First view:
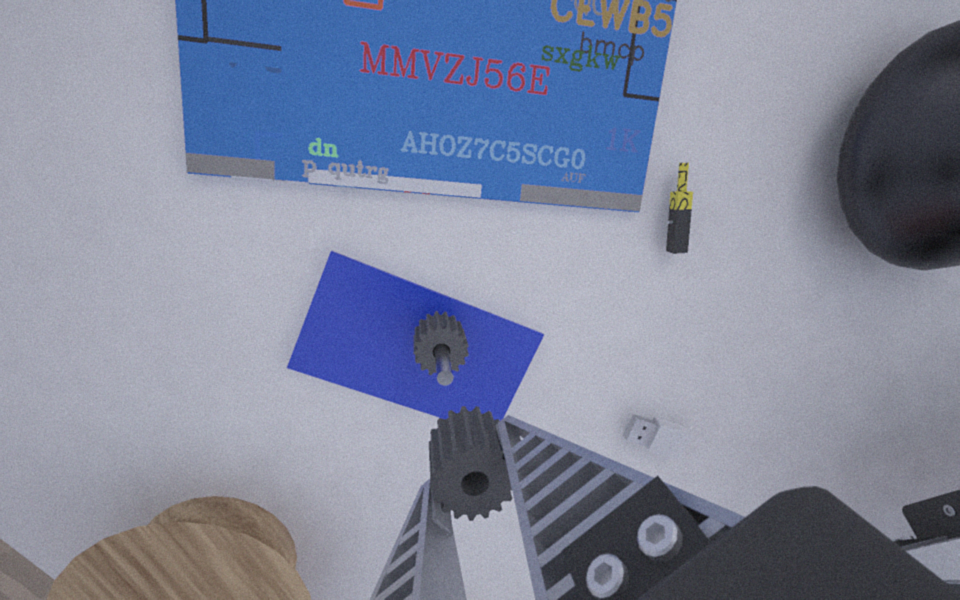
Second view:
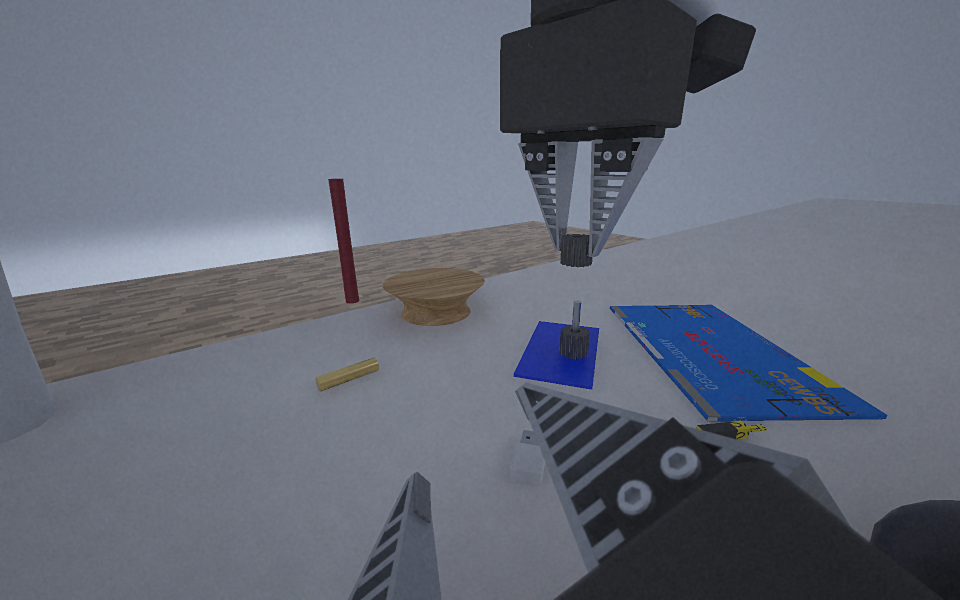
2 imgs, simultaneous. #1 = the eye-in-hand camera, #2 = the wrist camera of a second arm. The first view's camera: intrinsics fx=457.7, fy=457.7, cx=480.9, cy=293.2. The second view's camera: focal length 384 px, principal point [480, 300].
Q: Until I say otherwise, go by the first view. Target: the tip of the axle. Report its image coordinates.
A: [445, 378]

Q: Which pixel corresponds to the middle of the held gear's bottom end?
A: [467, 440]

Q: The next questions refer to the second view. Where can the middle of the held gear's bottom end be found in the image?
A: [575, 263]

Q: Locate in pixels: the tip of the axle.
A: [577, 301]

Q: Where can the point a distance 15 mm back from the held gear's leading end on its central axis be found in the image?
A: [577, 241]

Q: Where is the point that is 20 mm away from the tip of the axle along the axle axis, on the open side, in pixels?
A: [579, 274]

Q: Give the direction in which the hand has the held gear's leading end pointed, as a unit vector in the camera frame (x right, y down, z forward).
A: [0.01, 0.94, 0.35]

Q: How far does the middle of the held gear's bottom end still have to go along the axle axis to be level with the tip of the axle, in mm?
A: 29.5 mm

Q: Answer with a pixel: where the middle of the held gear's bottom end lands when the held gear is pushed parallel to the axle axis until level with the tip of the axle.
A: [572, 304]

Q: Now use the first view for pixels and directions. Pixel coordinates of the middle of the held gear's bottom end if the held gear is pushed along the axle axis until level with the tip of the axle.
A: [457, 390]

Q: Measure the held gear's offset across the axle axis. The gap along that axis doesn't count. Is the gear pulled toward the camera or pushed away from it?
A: pushed

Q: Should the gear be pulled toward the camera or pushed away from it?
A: pulled
